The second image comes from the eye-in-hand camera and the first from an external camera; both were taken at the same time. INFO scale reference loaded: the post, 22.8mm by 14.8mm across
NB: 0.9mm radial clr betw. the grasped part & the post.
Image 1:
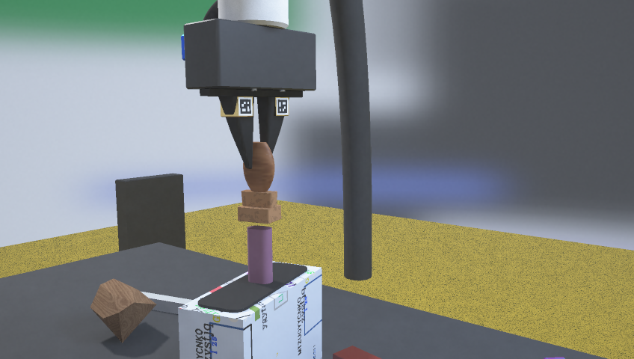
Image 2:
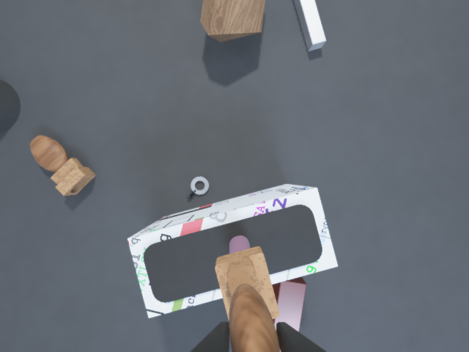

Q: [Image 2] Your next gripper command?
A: It's lined up and straight, so slide it straight on.

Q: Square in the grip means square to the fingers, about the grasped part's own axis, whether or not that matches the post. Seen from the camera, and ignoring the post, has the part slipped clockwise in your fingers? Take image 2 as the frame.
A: No

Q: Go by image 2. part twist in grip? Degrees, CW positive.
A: -15.8°
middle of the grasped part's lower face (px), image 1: (259, 219)
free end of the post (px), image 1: (259, 227)
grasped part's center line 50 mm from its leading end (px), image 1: (258, 164)
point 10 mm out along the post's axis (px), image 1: (259, 216)
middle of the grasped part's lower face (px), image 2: (245, 280)
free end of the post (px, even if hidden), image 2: (244, 275)
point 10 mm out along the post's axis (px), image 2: (245, 282)
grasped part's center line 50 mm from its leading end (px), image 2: (254, 338)
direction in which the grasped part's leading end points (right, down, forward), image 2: [-0.02, 0.00, 1.00]
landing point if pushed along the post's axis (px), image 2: (245, 275)
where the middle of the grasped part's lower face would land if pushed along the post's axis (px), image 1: (259, 227)
